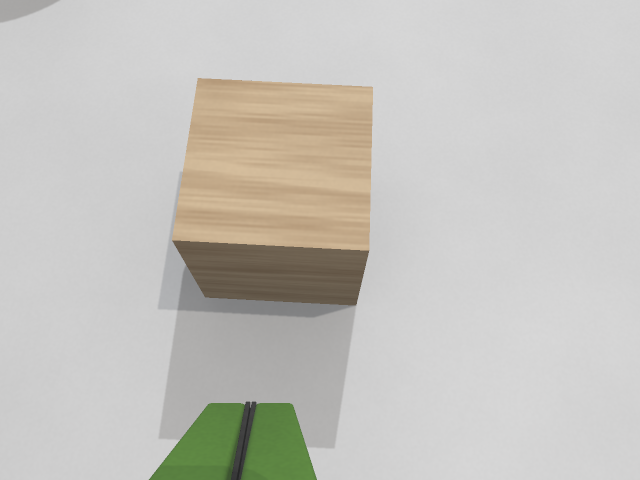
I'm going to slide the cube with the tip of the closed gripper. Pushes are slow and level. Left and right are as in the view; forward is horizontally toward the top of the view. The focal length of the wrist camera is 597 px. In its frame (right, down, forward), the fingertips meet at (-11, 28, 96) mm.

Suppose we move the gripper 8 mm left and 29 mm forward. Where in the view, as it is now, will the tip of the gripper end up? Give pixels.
(211, 246)

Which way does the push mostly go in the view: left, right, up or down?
up

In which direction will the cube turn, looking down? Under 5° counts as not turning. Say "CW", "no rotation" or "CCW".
CW
